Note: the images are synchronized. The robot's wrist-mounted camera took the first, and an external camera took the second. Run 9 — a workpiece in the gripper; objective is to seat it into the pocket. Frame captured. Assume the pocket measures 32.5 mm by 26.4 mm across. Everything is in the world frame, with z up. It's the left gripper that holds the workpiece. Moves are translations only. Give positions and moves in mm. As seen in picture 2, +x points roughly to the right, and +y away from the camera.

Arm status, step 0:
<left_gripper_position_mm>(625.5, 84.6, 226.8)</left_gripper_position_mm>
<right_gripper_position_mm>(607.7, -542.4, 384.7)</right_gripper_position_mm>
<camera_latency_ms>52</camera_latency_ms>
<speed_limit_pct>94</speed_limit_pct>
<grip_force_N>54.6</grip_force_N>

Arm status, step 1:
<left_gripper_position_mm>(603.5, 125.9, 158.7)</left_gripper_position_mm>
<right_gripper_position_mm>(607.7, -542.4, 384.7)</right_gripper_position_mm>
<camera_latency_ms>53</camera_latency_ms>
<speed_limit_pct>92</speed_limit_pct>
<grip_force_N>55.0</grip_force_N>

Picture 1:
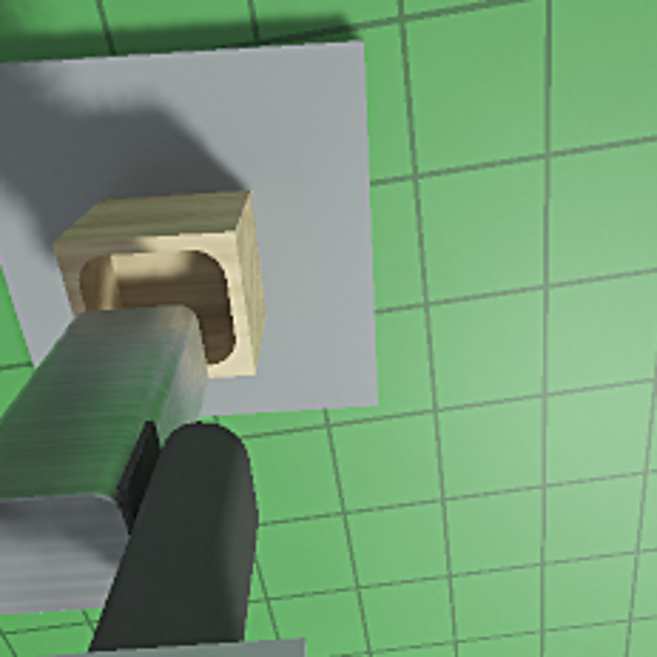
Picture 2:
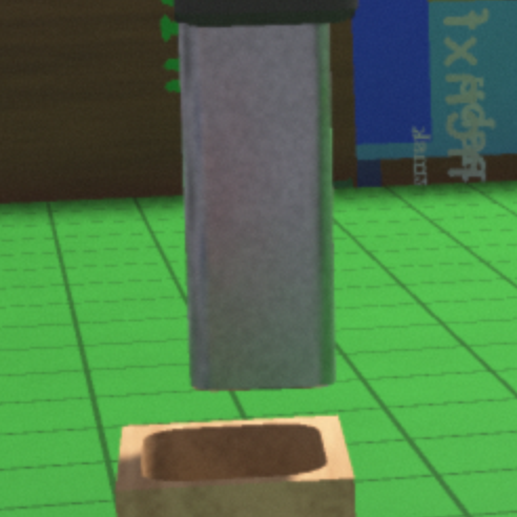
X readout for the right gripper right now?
607.7
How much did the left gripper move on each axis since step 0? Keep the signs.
(-22.0, 41.3, -68.1)
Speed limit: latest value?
92%
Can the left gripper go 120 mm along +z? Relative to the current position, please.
(0.0, 0.0, 120.0)
